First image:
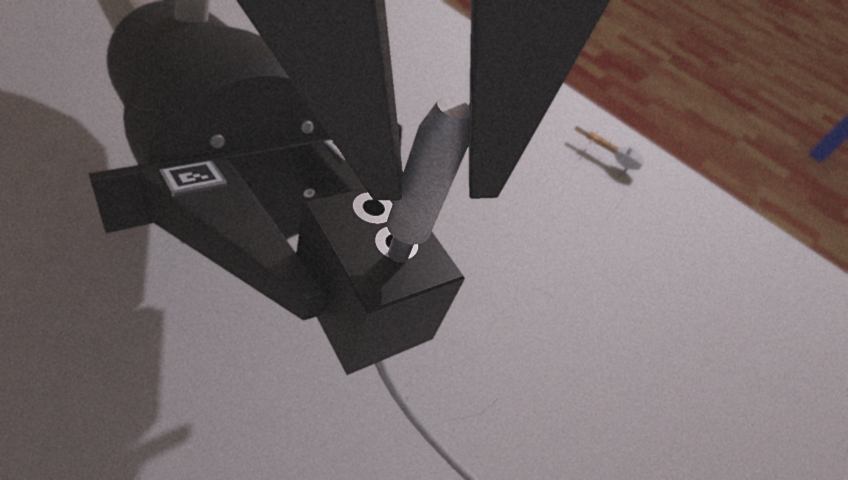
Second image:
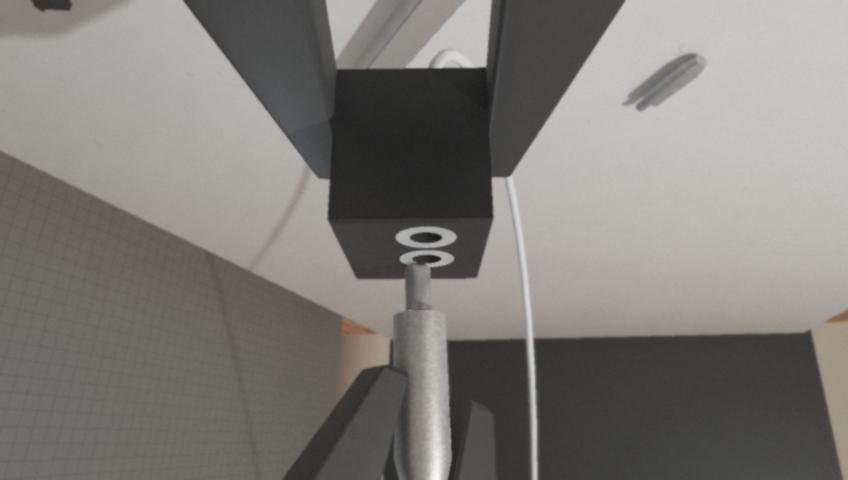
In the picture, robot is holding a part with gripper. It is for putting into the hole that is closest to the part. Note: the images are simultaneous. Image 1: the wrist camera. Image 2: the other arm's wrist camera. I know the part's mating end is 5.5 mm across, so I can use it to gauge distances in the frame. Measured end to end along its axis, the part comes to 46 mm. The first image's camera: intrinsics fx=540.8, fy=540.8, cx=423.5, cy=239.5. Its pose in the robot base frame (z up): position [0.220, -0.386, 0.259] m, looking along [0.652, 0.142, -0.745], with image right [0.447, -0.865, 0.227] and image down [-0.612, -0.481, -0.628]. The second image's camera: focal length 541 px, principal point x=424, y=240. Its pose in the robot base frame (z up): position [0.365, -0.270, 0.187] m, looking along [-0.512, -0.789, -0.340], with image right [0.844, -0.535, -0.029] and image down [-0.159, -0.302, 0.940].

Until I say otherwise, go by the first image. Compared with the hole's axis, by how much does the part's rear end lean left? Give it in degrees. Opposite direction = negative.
-1
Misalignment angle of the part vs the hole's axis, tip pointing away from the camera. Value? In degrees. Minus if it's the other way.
-1
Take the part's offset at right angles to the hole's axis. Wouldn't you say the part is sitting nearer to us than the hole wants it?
Yes
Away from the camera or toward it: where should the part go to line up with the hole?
Away from it
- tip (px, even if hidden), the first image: x=397, y=255
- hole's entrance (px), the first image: x=396, y=242
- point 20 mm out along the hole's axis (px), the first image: x=415, y=188
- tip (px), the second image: x=417, y=265
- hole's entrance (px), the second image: x=426, y=258
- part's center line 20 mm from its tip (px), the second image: x=420, y=359
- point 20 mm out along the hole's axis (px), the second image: x=427, y=356
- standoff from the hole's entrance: 0.2 mm
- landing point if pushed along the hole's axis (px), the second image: x=417, y=264
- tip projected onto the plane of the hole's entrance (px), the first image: x=397, y=256
